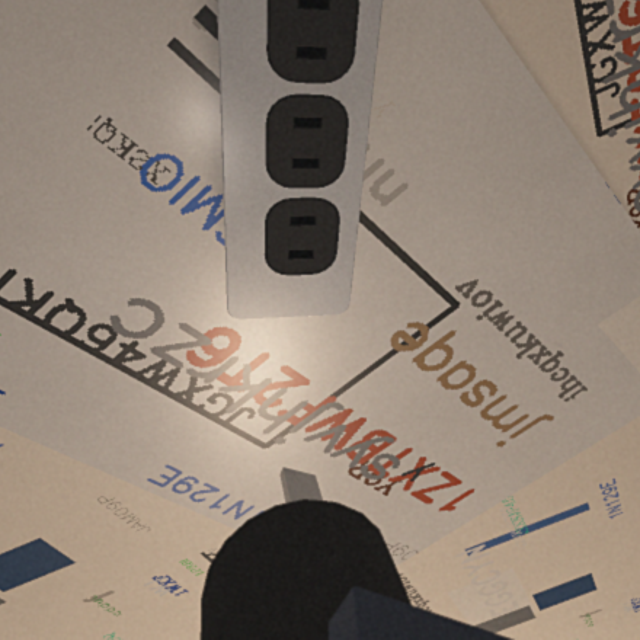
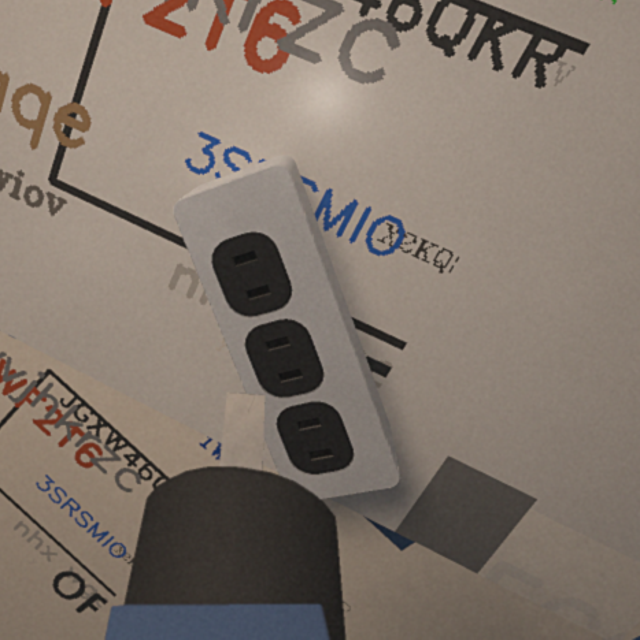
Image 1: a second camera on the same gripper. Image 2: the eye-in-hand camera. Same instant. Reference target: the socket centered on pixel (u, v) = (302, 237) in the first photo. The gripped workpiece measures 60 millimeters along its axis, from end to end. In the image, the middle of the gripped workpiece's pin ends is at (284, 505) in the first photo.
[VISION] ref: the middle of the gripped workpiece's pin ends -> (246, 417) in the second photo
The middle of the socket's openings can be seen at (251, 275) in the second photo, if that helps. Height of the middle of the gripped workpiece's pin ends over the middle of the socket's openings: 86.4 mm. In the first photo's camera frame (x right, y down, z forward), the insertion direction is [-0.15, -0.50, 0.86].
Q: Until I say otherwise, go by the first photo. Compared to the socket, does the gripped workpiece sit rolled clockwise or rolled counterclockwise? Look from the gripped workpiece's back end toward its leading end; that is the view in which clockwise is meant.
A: clockwise
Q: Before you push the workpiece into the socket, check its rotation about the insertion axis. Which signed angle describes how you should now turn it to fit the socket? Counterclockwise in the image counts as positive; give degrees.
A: +23°
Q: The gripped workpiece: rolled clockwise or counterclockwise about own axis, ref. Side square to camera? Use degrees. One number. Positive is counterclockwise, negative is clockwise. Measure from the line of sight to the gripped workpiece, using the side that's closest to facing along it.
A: -32
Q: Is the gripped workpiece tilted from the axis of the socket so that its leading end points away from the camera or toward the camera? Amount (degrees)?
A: away, 21°
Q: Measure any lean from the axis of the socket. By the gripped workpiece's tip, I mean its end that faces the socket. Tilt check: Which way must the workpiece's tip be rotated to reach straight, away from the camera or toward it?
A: The tip must be rotated 21° toward the camera.
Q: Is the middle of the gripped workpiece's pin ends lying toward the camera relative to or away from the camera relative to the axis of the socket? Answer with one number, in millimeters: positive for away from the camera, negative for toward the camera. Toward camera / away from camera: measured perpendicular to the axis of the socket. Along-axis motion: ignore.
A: -1.4
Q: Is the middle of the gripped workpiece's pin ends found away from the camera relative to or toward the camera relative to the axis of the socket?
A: toward
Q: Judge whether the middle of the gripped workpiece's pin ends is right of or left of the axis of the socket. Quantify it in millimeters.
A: left, 11.6 mm
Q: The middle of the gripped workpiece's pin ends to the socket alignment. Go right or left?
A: right
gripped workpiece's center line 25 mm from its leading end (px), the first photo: (308, 630)
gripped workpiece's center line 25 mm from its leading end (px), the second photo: (235, 578)
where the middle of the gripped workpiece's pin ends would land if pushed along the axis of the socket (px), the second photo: (284, 265)
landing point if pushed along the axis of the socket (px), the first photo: (264, 238)
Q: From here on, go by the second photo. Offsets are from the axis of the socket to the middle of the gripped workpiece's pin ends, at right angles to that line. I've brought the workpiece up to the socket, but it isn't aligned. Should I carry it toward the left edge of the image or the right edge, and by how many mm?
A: The left edge, 9.2 mm
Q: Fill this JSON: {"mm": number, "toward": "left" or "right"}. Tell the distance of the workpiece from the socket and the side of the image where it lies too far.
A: {"mm": 9.2, "toward": "right"}
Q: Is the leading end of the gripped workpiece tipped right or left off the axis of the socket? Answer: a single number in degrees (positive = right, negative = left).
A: -10
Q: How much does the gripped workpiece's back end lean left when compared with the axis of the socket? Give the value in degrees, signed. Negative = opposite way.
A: -10
